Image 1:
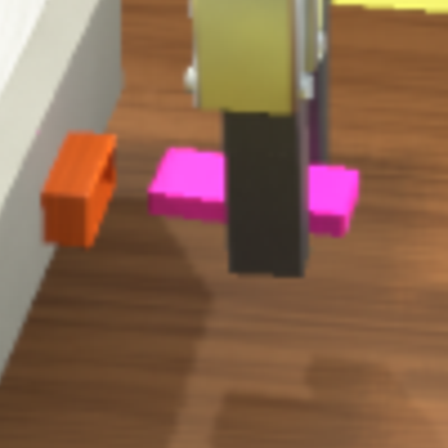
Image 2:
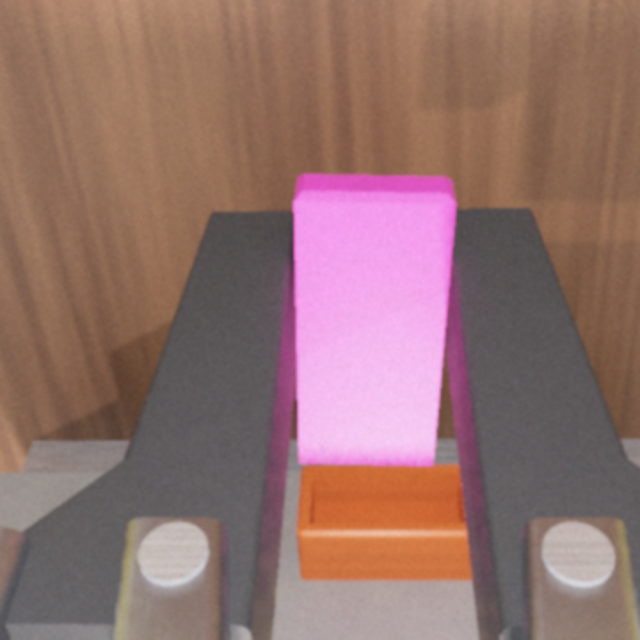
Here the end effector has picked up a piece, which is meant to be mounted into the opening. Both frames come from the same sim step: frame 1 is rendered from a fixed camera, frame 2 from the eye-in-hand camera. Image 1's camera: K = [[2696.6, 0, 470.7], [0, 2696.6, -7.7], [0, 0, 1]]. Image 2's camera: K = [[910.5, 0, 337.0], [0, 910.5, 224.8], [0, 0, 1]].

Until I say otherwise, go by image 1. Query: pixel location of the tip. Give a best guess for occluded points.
(156, 180)

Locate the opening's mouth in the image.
(102, 191)

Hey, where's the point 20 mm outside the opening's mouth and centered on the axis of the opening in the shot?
(209, 201)

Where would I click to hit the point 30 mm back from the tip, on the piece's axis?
(315, 199)

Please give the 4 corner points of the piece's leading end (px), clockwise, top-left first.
(165, 153), (165, 168), (147, 208), (147, 192)

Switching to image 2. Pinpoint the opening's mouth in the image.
(386, 496)

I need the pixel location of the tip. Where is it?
(365, 453)

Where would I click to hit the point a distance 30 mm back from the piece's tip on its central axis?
(372, 243)

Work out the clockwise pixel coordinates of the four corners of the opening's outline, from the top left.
(312, 472), (459, 471), (465, 523), (309, 523)

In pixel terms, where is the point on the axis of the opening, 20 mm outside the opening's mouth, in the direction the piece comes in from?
(386, 376)

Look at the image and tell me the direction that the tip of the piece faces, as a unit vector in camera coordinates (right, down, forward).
[-0.01, 0.85, 0.52]

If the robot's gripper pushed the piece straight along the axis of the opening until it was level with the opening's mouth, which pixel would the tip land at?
(366, 508)

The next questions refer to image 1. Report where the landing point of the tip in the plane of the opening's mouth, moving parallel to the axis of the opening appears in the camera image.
(105, 175)

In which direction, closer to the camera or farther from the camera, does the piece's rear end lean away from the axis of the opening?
closer

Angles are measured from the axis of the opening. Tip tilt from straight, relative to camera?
2° away from the camera.

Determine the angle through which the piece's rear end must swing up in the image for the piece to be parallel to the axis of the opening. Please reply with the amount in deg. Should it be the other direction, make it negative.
1

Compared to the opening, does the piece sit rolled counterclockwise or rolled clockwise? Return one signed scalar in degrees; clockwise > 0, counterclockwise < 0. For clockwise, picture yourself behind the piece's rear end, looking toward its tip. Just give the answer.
0

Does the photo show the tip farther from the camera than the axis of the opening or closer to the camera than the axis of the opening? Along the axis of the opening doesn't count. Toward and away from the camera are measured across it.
farther
